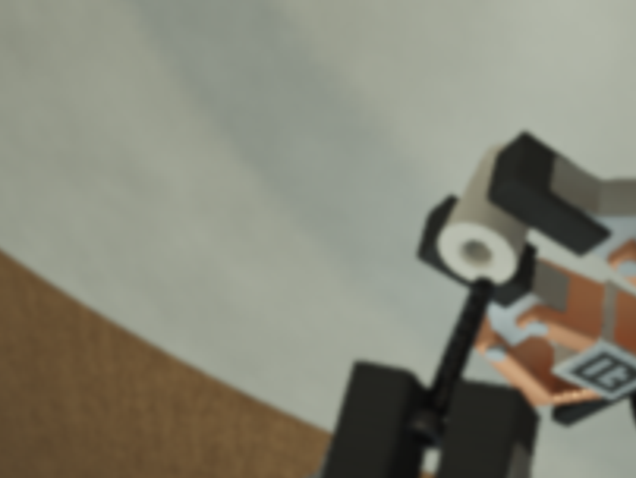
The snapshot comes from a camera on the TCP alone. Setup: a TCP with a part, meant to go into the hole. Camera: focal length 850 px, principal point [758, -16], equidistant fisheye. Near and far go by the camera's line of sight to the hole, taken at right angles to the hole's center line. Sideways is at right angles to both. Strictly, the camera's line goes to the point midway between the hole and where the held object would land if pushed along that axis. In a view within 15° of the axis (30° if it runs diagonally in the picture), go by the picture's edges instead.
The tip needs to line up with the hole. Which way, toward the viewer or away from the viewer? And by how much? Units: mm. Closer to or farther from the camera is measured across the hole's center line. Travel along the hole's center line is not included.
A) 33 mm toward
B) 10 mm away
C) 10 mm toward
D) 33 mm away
B
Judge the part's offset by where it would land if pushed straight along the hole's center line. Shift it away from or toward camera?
Away
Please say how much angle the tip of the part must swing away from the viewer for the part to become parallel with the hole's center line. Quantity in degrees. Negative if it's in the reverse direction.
0
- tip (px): [485, 283]
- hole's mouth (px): [476, 254]
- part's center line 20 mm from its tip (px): [446, 380]
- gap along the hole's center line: 14 mm
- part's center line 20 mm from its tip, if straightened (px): [445, 380]
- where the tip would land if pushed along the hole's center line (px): [510, 225]
